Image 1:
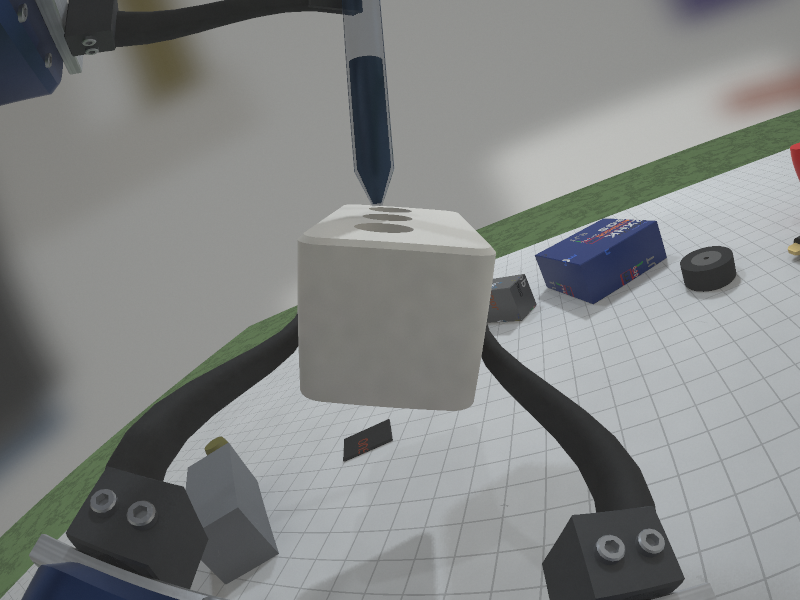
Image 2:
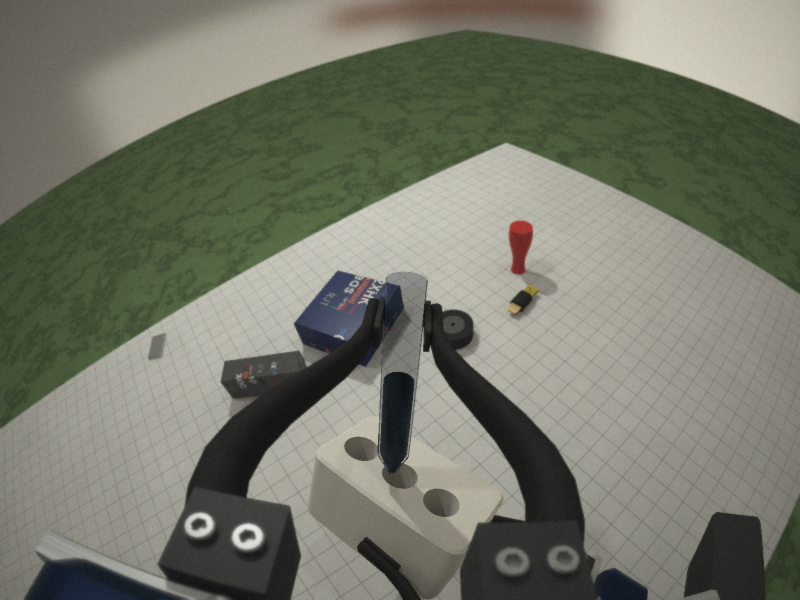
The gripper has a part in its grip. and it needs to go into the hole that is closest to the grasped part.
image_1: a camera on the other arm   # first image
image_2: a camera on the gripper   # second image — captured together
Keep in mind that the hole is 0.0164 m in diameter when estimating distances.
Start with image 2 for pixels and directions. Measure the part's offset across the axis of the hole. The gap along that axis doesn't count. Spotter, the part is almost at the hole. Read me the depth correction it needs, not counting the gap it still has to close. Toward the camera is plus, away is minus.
-2 mm

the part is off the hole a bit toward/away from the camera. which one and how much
toward, 2 mm

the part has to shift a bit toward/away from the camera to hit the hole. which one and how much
away, 2 mm

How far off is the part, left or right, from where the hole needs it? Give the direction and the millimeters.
4 mm left

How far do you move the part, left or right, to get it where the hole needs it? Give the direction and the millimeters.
4 mm right

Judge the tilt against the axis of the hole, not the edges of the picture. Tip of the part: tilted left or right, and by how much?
Right by 9°

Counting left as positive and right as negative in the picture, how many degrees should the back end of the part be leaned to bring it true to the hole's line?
-9°

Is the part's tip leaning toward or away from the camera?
It's leaning away from the camera.

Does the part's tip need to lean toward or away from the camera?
It needs to lean toward the camera.
